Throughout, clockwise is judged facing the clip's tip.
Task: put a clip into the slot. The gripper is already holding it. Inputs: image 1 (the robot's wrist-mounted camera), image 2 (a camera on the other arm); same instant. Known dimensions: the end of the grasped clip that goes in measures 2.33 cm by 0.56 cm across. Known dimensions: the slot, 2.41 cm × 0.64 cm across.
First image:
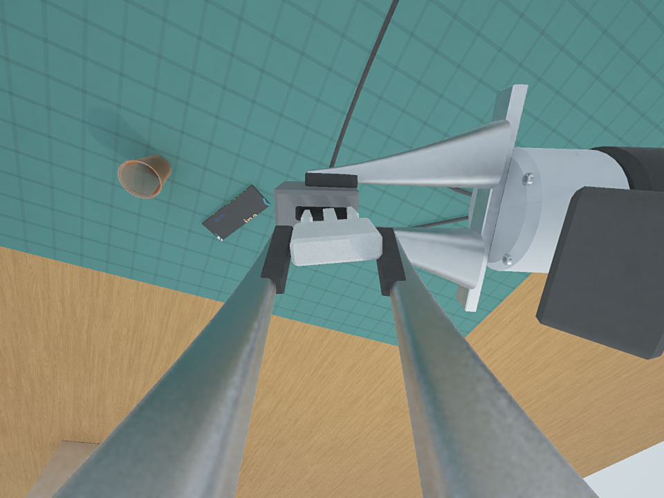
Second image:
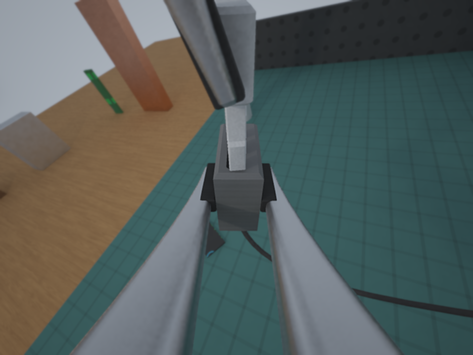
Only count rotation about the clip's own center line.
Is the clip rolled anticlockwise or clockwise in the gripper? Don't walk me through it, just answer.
Clockwise
